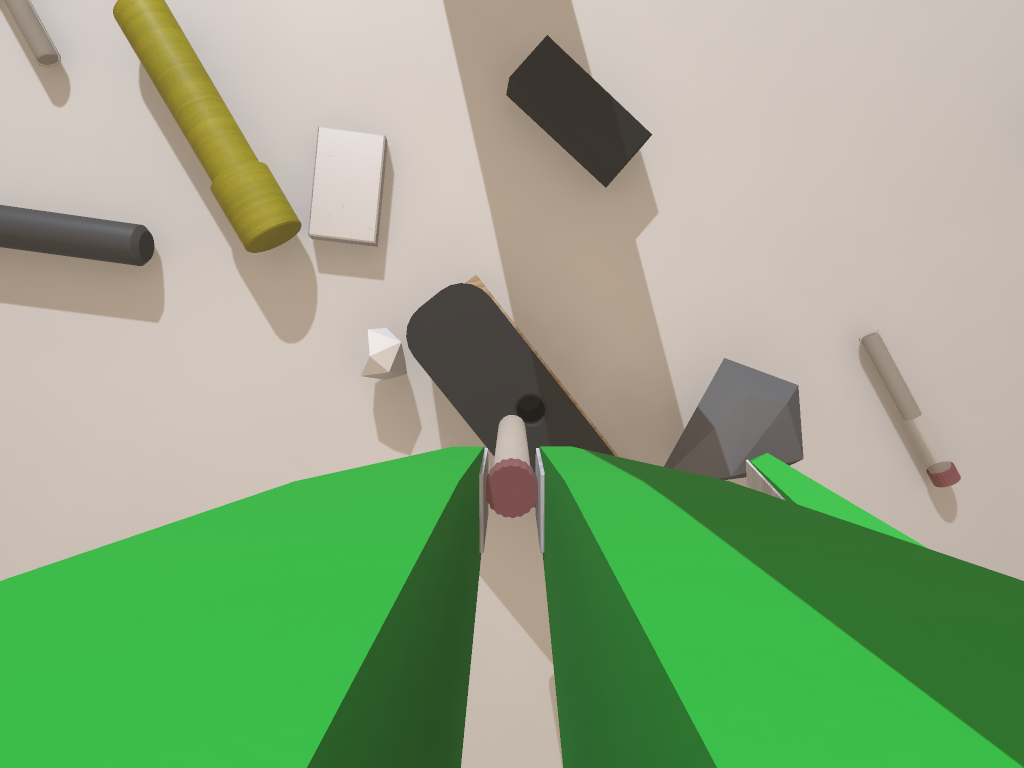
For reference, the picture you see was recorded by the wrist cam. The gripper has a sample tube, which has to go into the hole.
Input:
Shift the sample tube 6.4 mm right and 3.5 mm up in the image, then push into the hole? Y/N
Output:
Yes. It's already straight, so go ahead.

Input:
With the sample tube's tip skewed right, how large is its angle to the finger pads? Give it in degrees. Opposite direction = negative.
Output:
0

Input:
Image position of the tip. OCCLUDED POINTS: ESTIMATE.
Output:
(511, 427)

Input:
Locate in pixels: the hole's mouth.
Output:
(531, 410)

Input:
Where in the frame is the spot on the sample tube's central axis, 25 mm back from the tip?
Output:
(511, 443)

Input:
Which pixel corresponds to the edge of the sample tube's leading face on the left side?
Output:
(499, 427)

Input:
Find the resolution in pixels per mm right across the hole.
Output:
3.0

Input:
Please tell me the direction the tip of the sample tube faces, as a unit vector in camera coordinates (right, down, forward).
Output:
[0.00, -0.10, 0.99]

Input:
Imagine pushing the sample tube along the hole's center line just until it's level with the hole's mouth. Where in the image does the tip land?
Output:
(511, 420)
